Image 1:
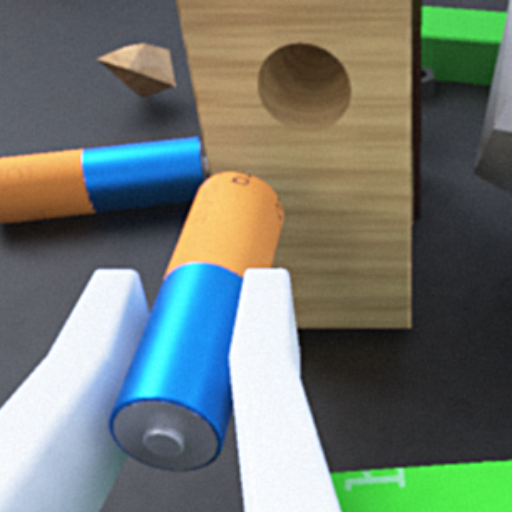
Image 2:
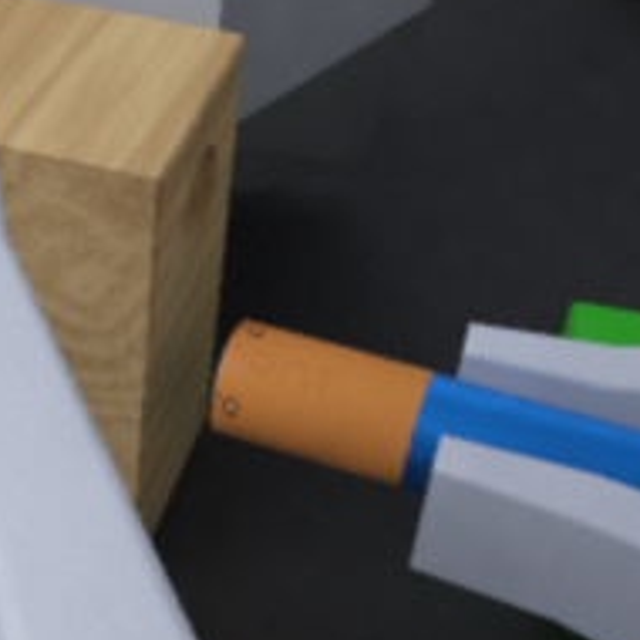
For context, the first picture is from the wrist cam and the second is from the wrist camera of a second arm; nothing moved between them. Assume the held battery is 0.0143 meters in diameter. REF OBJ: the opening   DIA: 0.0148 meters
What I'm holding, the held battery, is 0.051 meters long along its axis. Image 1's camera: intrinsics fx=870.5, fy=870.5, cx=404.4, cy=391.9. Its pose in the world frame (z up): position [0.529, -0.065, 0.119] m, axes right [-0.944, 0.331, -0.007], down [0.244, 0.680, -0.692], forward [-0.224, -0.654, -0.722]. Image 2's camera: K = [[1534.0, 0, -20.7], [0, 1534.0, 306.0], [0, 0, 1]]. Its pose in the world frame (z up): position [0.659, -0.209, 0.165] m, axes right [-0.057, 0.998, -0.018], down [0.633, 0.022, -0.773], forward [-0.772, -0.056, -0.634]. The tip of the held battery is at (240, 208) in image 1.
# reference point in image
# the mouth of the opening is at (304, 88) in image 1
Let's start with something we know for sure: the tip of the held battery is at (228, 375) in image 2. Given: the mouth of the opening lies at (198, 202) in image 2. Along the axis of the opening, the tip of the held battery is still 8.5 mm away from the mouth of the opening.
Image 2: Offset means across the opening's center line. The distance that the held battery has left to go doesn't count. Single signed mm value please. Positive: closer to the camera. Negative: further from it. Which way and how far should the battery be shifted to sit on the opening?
2
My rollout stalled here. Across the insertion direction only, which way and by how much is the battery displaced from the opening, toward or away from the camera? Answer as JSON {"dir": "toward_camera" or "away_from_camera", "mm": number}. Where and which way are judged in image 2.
{"dir": "away_from_camera", "mm": 2}
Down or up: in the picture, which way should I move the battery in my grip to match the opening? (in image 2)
up
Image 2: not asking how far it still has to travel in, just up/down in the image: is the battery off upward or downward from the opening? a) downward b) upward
a
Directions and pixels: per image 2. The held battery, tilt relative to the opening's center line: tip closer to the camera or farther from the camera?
farther
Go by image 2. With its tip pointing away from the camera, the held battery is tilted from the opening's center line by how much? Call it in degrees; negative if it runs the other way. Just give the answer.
2.2
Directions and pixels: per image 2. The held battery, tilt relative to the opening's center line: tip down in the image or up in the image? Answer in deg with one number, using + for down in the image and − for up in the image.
-1.5
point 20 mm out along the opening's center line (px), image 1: (291, 156)
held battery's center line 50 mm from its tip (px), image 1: (165, 437)
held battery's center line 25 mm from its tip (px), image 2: (429, 433)
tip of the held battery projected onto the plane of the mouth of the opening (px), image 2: (163, 358)
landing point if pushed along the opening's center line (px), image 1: (247, 180)
